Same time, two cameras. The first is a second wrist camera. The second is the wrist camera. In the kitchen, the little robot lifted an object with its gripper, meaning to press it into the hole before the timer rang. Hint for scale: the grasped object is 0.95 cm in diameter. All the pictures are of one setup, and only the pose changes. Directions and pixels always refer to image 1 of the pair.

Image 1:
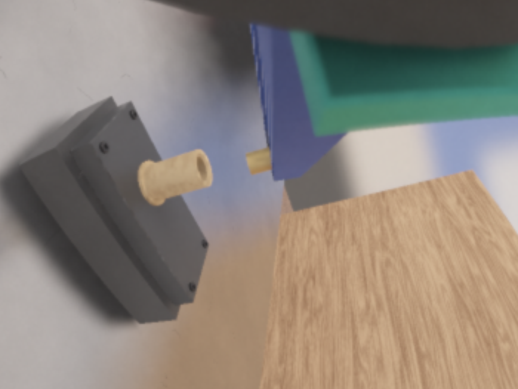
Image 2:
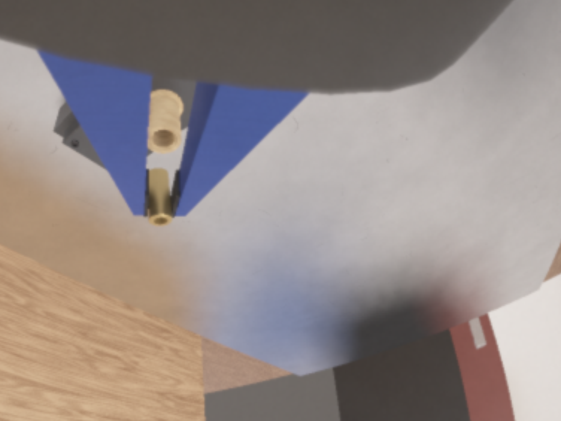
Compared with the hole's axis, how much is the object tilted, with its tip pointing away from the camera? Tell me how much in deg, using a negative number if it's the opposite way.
-9
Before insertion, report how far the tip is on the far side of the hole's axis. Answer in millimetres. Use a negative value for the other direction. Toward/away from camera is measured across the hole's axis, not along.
1.7

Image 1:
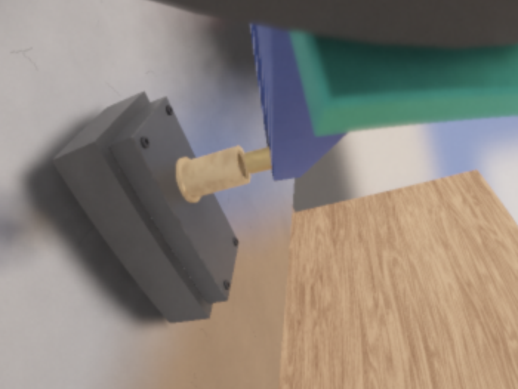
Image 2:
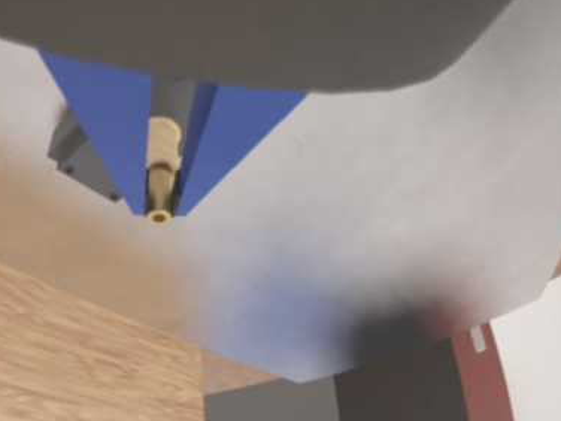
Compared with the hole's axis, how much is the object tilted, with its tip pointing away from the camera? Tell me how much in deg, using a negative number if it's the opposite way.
1
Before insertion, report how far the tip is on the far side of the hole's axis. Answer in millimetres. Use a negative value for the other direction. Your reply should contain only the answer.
0.1

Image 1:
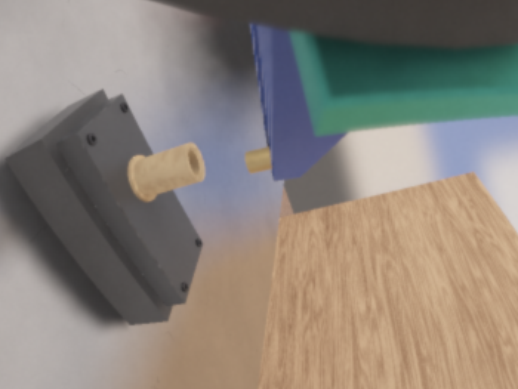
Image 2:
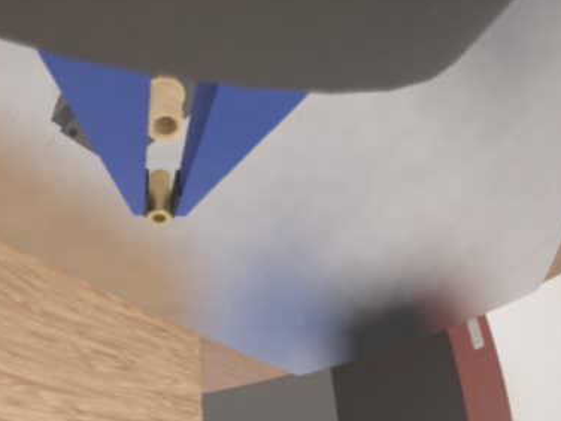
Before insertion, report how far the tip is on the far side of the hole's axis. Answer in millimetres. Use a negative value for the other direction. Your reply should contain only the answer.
11.1

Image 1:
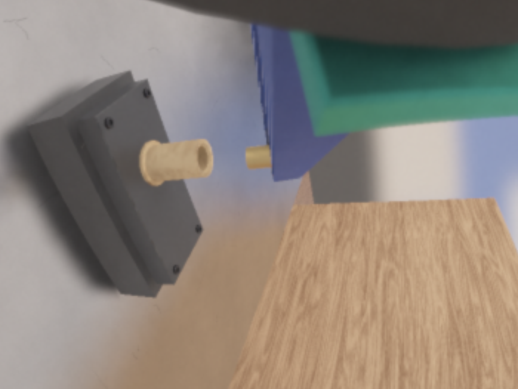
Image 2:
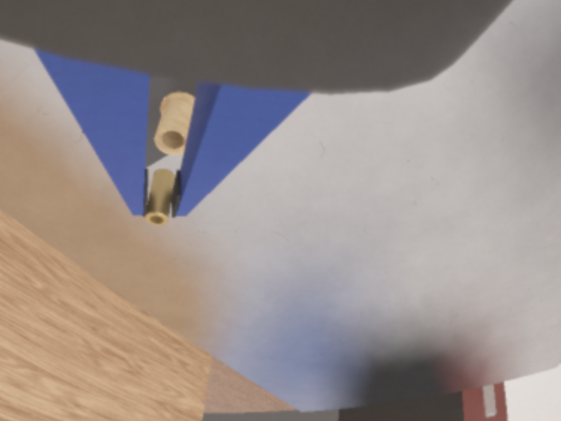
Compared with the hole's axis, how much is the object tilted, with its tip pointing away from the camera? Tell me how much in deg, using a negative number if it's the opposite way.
-7
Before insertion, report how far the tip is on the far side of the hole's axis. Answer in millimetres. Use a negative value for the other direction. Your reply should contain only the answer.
4.1
